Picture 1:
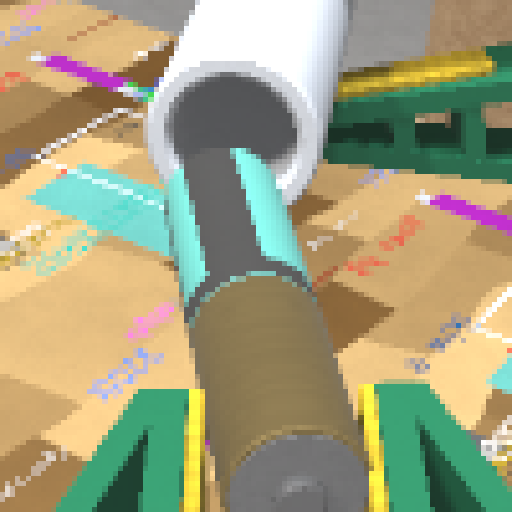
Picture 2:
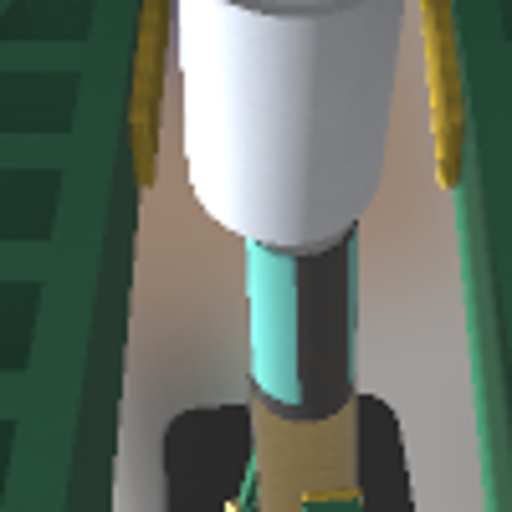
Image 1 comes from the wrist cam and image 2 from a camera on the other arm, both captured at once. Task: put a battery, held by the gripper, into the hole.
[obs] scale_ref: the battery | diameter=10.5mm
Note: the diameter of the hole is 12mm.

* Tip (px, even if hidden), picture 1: (221, 200)
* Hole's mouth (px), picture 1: (233, 141)
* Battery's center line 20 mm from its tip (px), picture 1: (251, 313)
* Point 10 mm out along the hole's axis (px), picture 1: (217, 187)
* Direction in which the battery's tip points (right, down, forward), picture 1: [-0.14, -0.61, 0.78]
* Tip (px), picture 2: (300, 215)
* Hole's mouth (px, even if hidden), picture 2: (285, 160)
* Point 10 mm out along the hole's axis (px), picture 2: (283, 217)
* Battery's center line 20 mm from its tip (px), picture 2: (303, 358)
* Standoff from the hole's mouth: 9 mm
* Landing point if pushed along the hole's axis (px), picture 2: (303, 161)
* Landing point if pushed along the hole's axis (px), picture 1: (236, 156)

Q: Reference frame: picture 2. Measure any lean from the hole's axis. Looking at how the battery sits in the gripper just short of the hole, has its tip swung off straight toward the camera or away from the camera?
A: Its tip has swung 14.8° away from the camera.

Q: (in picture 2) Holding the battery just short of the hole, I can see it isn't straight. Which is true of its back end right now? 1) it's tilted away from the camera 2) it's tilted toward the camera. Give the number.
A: 2

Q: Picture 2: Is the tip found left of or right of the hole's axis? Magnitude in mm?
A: 2 mm right

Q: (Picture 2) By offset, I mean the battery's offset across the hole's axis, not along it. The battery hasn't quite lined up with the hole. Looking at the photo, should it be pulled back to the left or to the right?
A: It should be pulled back to the left.

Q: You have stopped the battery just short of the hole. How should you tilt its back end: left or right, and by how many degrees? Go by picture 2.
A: Left, 3.0°

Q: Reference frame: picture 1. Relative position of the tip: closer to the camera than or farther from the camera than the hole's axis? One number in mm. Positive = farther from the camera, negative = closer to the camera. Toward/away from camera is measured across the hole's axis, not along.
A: 1

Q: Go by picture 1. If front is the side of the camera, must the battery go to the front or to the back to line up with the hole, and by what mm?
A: To the front, 1 mm.
